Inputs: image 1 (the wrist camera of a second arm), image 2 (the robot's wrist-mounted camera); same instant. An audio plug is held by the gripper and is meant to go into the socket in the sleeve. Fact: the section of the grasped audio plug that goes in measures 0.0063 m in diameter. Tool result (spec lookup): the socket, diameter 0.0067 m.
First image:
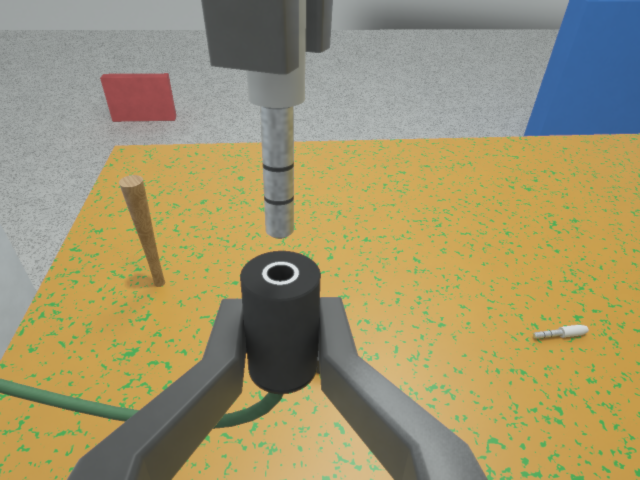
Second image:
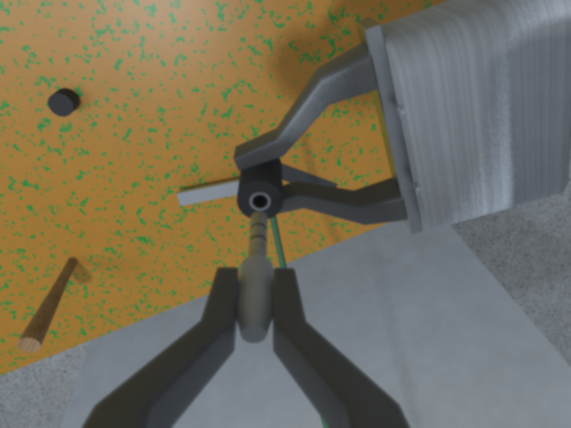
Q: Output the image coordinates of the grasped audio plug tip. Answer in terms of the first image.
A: (279,233)
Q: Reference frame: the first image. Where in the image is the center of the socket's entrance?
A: (280,273)
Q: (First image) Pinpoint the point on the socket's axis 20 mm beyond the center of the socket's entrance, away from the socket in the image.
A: (278,199)
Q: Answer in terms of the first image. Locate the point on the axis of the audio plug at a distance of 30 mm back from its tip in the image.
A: (276,98)
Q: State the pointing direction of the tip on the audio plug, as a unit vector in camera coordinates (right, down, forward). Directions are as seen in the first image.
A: [-0.03, 0.83, 0.56]
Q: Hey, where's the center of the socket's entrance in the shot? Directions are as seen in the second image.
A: (260,201)
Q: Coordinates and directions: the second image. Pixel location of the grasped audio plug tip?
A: (259,216)
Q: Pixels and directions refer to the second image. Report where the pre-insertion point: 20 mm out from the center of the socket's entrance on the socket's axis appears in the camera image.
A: (258,229)
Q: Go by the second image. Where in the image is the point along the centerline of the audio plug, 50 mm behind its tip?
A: (254,314)
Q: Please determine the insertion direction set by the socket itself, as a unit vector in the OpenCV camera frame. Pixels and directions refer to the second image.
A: [-0.03, -0.54, 0.84]
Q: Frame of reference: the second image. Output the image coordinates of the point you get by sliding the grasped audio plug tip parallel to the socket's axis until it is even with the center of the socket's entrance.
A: (259,201)
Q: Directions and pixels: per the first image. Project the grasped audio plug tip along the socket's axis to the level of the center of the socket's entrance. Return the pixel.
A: (280,272)
